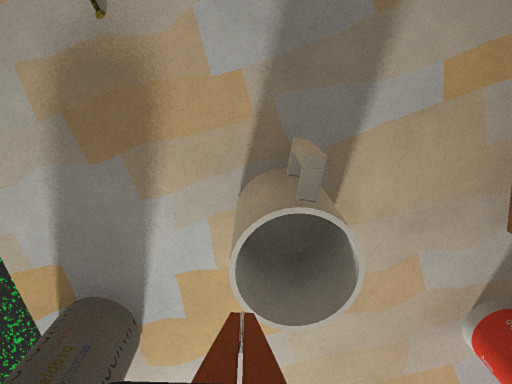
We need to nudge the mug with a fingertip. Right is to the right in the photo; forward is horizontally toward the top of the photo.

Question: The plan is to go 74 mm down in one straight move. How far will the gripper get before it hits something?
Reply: About 43 mm
